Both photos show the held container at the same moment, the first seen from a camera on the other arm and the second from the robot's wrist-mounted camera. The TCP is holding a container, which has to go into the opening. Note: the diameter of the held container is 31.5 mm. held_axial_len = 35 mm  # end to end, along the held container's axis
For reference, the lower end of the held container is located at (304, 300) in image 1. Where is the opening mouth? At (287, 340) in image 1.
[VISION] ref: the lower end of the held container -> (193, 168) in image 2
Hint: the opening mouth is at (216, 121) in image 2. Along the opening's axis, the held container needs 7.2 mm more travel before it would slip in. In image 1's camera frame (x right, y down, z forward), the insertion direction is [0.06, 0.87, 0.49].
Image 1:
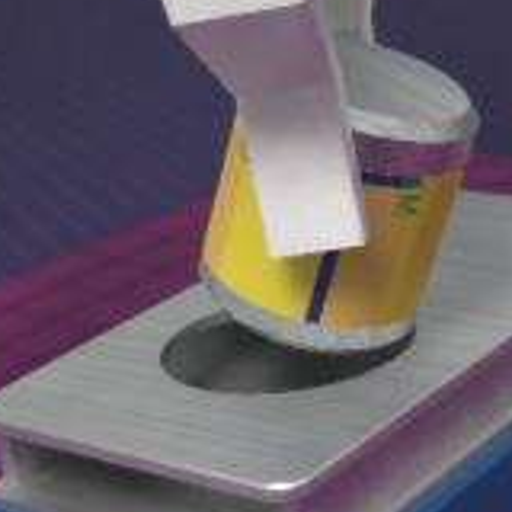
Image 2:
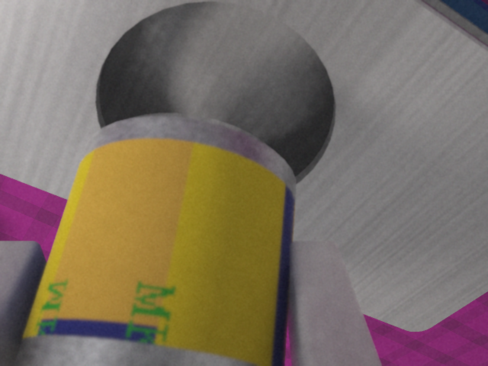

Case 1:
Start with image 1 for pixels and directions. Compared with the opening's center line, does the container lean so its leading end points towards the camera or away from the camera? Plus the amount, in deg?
9.5 degrees away
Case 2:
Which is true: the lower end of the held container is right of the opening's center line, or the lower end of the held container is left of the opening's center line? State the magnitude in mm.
3 mm right
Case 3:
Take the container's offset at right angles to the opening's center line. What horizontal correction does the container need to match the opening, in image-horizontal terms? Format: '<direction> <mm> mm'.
left 3 mm
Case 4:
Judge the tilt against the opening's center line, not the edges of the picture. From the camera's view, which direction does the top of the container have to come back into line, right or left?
Left
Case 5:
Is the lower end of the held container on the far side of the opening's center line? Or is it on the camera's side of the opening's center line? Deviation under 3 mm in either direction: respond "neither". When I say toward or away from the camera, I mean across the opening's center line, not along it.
camera's side
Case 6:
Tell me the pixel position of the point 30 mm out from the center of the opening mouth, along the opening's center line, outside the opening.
(263, 141)
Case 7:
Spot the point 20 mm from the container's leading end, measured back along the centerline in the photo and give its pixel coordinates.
(340, 175)
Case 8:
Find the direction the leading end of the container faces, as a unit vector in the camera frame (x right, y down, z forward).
[-0.30, 0.78, 0.55]
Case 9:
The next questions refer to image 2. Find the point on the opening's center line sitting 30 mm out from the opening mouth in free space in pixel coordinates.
(197, 272)
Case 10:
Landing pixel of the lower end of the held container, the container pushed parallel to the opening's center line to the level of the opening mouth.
(198, 140)
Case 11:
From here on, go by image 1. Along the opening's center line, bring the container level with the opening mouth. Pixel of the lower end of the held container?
(310, 346)
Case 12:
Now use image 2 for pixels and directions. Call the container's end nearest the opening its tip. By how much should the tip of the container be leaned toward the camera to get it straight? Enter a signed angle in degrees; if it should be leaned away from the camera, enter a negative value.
-21.8°
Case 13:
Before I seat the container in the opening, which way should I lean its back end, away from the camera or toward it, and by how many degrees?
Toward the camera, by 21.8 degrees.
